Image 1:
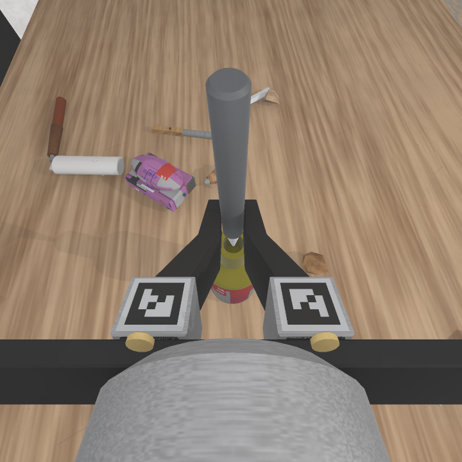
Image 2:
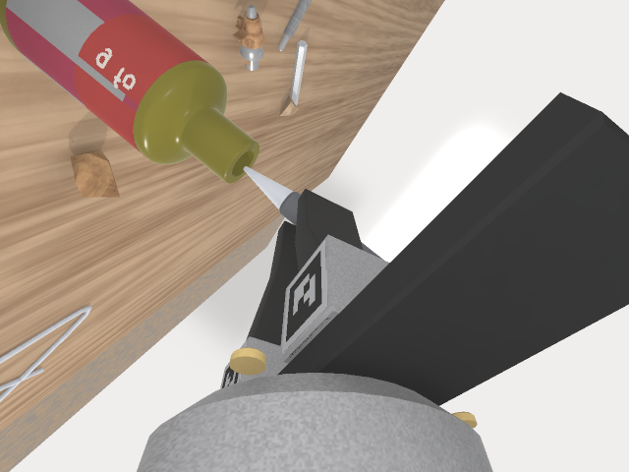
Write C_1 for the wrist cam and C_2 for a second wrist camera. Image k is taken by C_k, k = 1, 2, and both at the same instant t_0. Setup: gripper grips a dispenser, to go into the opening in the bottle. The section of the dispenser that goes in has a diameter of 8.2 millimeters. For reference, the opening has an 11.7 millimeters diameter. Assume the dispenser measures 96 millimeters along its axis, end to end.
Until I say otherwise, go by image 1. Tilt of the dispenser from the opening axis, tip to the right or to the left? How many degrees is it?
1° right
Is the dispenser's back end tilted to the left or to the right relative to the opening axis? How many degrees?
1° left
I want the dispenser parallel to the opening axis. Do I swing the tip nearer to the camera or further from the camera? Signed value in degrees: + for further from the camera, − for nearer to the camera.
0
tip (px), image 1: (233, 244)
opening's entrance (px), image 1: (233, 243)
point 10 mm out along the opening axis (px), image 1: (233, 236)
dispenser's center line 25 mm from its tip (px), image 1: (232, 225)
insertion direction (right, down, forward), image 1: [0.00, 0.42, 0.91]
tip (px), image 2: (244, 167)
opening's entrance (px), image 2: (243, 163)
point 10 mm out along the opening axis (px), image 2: (264, 180)
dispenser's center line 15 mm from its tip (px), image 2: (277, 193)
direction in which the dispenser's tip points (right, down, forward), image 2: [-0.78, -0.62, 0.08]
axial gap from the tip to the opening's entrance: 1.9 mm
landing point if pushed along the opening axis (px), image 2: (240, 164)
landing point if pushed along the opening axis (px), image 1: (233, 245)
